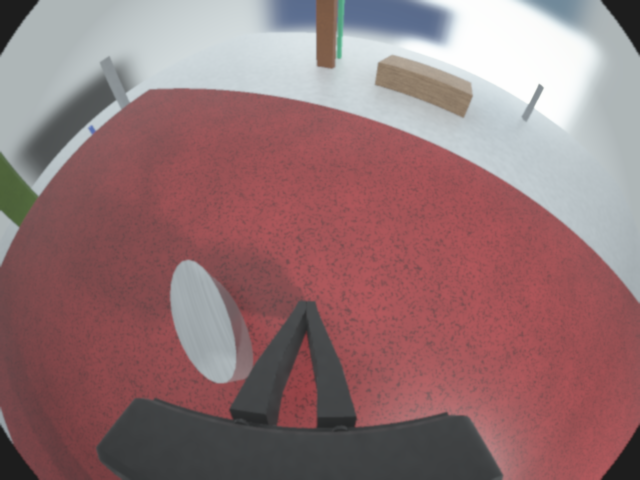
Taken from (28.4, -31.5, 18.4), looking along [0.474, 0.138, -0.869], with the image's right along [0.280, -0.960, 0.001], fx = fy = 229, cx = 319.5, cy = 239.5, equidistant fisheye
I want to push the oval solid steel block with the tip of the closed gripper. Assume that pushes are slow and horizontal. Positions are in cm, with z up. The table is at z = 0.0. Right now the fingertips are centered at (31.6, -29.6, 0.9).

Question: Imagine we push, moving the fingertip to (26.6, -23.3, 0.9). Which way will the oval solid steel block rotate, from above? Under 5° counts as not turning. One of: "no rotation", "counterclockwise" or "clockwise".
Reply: clockwise

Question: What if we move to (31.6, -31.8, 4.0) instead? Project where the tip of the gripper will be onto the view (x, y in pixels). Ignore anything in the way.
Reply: (337, 311)

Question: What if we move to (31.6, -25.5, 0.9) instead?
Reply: (258, 296)

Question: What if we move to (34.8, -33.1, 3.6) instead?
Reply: (367, 274)
